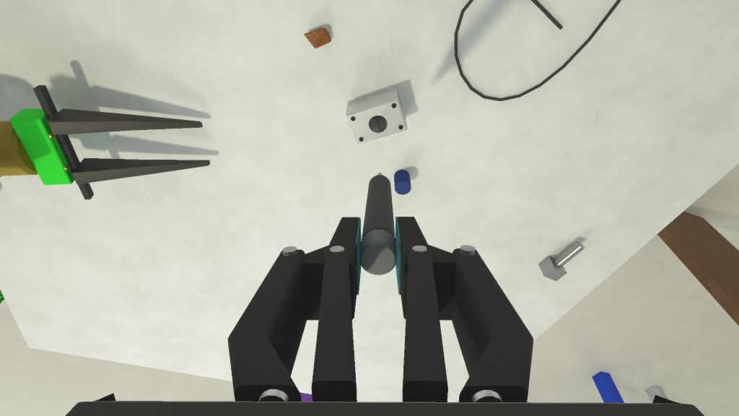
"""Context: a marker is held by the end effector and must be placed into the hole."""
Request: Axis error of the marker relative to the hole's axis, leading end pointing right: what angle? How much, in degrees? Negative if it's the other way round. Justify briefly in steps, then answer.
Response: Leading end at (379, 173)
50 mm back along its center line: (379, 192)
If it were straight, that would be at (380, 215)
The difference has a component of 0.7 px left
At about 1.55 px/mm, that's 0.7 / 1.55 = 0.5 mm
Its tail end leans asin(0.5 / 50) = 1° that way, so its leading end points right
So: +1
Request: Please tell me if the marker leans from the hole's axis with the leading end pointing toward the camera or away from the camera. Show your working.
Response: Leading end at (379, 173)
50 mm back along its center line: (379, 192)
If it were straight, that would be at (380, 215)
The difference has a component of 20.5 px toward the camera
At about 1.22 px/mm, that's 20.5 / 1.22 = 16.8 mm
Its tail end leans asin(16.8 / 50) = 20° that way, so its leading end points away from the camera
So: away
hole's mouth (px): (377, 124)
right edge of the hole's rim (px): (387, 124)
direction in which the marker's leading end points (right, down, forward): [0.03, -0.33, 0.94]
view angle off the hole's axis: 26°
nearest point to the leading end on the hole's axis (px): (378, 174)
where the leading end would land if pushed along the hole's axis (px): (379, 122)
